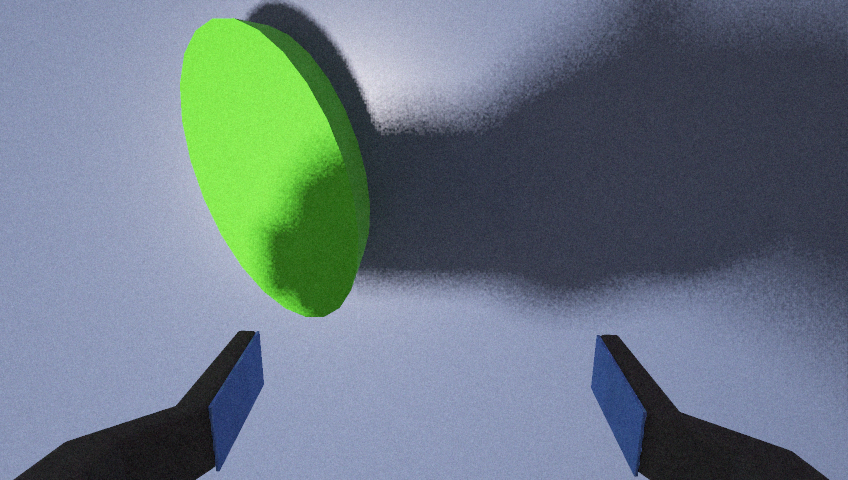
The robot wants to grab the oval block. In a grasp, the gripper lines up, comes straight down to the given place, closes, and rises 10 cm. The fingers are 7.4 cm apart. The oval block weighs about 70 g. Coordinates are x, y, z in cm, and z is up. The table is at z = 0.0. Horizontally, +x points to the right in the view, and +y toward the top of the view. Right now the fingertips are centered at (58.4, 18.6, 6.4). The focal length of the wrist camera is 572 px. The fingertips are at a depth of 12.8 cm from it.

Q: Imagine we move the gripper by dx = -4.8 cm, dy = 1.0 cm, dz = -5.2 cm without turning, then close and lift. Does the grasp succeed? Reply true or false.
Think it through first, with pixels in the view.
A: Open fingertips: (149, 244) and (391, 246)
Their height above the table: 1.2 cm
Way in: clear.
The fingers overlap it by 1.9 cm from their tips.
Width at the pads: 3.3 cm
Once gripped, the pads press on it about 15° from head-on.
Weight: about 70 g
Center of mass: (287, 168), 2.5 cm horizontally from the middle of where it's gripped
The pads can hold that.
Answer: true
